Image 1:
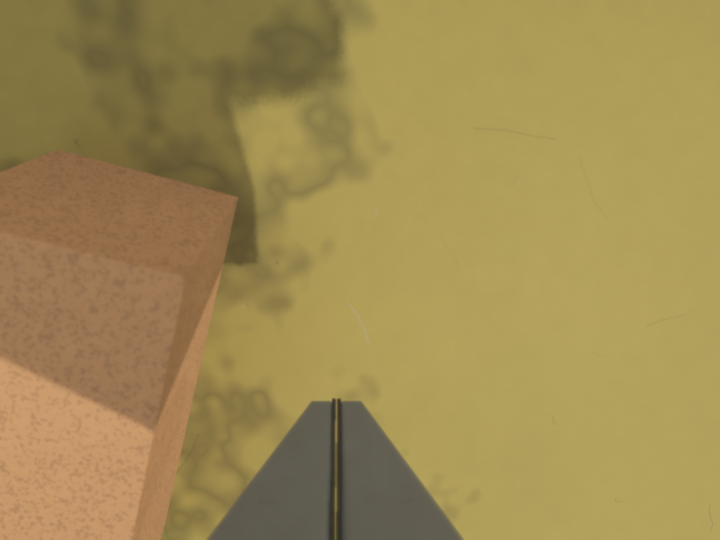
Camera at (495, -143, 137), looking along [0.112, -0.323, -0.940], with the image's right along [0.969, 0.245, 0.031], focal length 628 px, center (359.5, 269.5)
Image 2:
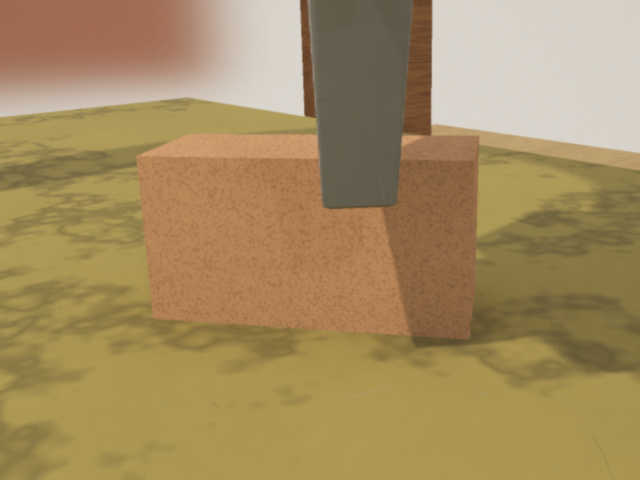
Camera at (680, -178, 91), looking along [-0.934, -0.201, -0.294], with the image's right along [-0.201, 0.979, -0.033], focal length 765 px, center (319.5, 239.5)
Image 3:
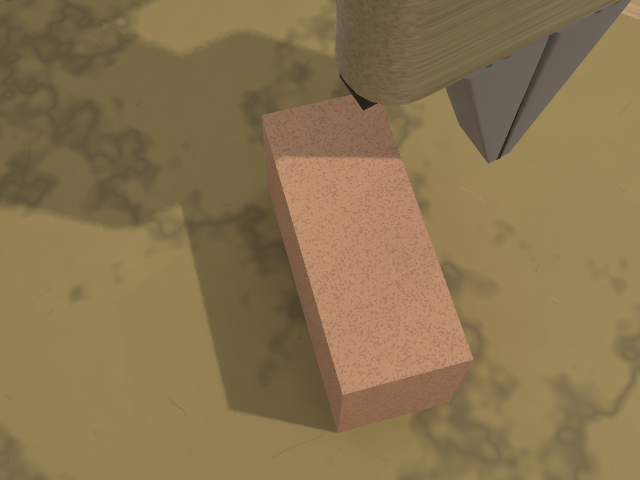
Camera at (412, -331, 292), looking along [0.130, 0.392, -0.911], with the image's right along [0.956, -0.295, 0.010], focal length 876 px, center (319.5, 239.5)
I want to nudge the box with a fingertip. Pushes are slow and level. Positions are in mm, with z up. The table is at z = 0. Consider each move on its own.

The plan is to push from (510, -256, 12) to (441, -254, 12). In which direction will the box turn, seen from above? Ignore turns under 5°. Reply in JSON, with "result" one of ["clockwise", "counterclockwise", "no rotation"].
{"result": "clockwise"}

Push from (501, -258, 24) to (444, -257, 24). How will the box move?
It slides, and turns clockwise by about 45° (seen from above).

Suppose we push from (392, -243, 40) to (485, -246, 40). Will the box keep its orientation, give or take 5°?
No

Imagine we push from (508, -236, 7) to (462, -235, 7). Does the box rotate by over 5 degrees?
Yes

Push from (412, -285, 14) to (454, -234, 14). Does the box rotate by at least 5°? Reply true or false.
true

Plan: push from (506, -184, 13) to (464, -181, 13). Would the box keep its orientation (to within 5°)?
No

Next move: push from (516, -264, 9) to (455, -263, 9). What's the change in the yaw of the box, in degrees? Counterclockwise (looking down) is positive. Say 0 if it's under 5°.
-38

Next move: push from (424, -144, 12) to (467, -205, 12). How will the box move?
It slides, and turns clockwise by about 15° (seen from above).
